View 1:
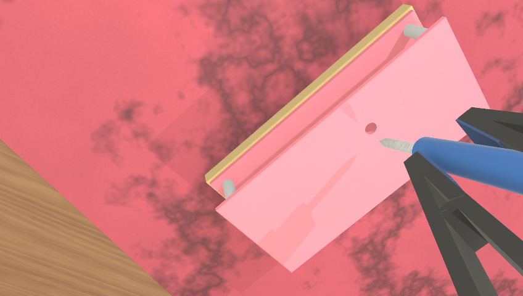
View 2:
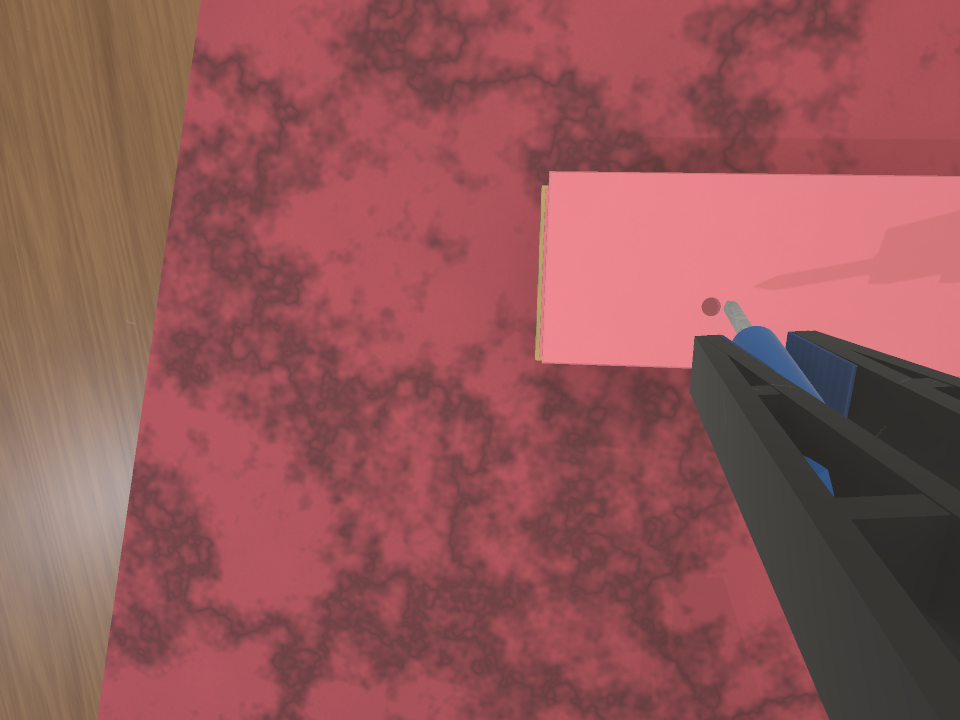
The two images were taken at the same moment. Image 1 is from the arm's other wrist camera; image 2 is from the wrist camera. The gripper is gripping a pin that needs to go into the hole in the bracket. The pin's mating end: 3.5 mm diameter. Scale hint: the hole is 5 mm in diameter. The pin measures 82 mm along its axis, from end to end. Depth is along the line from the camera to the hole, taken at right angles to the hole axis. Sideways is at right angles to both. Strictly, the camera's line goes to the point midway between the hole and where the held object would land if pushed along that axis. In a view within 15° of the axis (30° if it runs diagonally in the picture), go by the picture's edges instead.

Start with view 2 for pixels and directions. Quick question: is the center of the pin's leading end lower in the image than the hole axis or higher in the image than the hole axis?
higher

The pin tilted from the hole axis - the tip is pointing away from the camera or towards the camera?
away

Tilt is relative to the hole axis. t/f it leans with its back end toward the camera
true

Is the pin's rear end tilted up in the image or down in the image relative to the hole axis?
down

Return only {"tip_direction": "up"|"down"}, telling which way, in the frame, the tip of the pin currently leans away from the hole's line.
{"tip_direction": "up"}

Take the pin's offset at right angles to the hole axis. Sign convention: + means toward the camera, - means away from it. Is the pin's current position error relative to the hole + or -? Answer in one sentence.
The error is -.
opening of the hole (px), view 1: [370, 128]
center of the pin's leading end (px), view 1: [379, 141]
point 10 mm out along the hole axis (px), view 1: [383, 139]
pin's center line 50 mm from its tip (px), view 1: [469, 161]
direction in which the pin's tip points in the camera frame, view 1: [-0.14, -0.12, 0.98]
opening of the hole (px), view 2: [711, 306]
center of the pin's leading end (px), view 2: [727, 301]
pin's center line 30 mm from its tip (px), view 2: [753, 345]
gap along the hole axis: 7.9 mm
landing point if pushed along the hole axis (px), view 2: [716, 302]
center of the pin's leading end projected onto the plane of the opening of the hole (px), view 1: [369, 132]

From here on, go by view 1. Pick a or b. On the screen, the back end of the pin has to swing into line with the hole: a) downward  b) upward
a

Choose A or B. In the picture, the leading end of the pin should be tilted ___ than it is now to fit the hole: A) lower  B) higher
B

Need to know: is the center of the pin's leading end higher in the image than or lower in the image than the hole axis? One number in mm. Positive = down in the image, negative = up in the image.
+1.5
